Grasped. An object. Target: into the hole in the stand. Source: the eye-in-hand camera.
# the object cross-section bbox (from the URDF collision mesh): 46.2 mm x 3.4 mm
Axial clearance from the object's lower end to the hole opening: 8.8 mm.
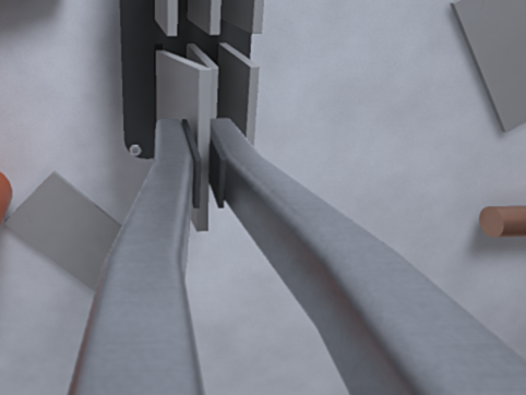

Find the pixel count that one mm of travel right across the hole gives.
2.1
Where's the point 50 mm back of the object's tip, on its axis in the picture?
[178, 123]
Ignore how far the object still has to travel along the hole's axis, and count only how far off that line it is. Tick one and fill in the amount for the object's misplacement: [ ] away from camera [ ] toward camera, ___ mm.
Away from camera, 1 mm
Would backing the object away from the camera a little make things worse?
Yes
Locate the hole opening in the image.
[159, 93]
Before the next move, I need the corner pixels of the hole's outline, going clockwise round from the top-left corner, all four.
[155, 44], [163, 44], [163, 139], [155, 139]
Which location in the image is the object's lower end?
[160, 101]
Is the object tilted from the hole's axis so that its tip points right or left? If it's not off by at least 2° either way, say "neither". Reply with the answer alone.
Left
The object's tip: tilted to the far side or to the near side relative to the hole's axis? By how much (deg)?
Far side, 5°
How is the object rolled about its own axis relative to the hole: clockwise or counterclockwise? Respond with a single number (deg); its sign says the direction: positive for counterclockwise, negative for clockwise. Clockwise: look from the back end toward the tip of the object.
-1
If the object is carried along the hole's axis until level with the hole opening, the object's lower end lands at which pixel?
[158, 96]
